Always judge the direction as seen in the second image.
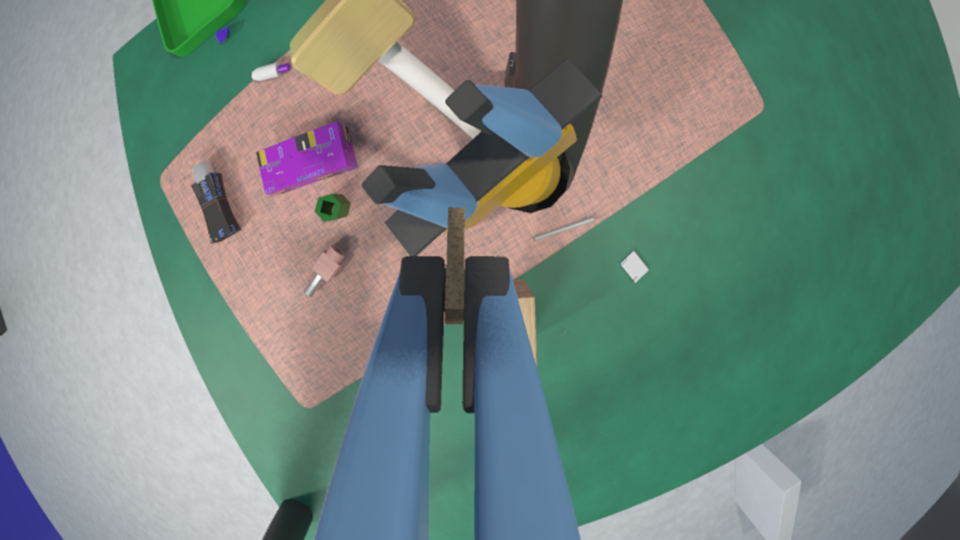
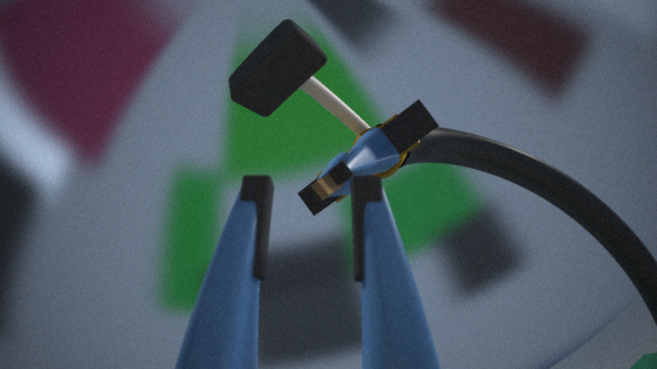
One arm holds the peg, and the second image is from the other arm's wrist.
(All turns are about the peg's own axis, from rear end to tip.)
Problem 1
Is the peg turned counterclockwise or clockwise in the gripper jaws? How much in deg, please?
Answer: Counterclockwise, 4°
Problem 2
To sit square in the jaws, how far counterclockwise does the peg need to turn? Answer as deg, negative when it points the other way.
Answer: -4
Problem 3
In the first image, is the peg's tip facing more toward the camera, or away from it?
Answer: Away
